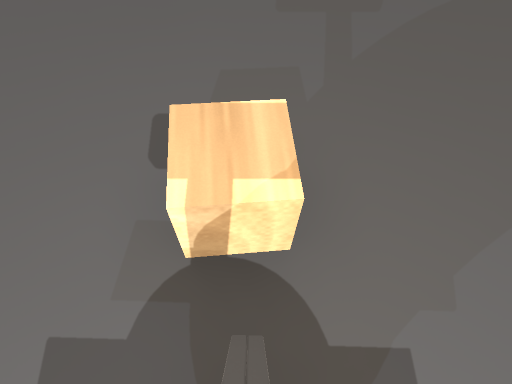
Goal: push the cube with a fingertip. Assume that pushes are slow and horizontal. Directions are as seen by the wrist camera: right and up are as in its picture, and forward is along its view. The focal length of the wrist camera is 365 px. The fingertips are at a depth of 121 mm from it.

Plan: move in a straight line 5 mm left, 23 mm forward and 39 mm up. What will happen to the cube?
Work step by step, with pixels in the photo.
The push goes from (246, 352) to (236, 226).
In the photo, it goes mostly up.
The center of mass is at (233, 181). Projected to the push's height, it's at (234, 190).
The push's line passes through the center of mass.
Pushing up, through the center of mass, slides it with almost no turn.
Answer: It slides along with almost no turn.

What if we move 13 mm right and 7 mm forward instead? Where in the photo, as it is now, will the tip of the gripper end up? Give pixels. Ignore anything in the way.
(283, 343)

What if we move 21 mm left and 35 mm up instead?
(184, 247)

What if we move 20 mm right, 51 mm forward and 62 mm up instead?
(292, 173)

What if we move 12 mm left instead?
(211, 352)
